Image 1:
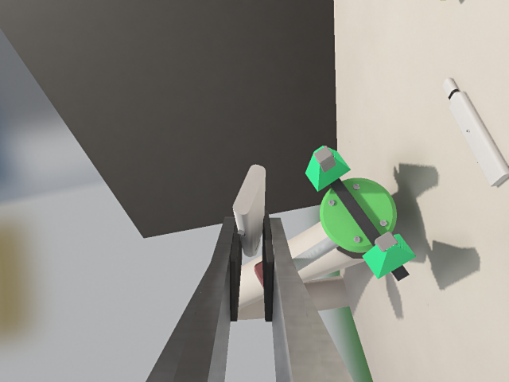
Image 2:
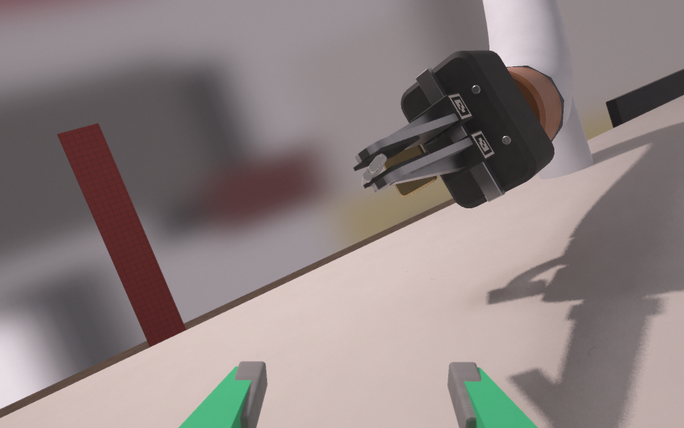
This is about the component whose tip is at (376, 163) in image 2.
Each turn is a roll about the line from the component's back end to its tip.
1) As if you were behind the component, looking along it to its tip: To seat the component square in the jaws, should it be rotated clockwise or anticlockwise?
Anticlockwise
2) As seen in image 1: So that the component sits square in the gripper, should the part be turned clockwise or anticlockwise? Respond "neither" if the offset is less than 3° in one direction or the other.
Anticlockwise
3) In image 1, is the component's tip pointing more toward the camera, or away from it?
Away
